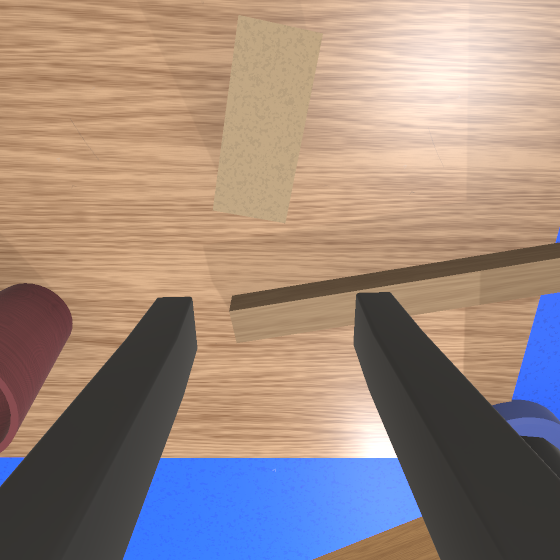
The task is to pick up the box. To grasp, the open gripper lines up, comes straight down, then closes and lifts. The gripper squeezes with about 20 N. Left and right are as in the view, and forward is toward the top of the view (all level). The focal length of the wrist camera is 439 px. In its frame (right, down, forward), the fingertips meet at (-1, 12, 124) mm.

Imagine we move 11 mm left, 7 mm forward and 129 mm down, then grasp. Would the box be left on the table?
No.
